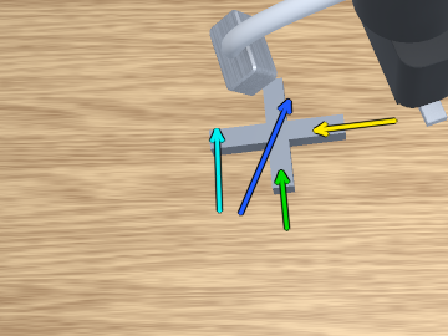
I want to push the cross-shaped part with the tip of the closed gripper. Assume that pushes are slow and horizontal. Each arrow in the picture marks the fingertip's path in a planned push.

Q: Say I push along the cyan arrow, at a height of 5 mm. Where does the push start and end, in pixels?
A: From (219, 210) to (216, 130)

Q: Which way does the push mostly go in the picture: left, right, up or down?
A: up

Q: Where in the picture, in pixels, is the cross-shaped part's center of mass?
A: (278, 135)

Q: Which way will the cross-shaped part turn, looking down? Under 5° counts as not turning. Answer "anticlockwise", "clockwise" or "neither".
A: clockwise
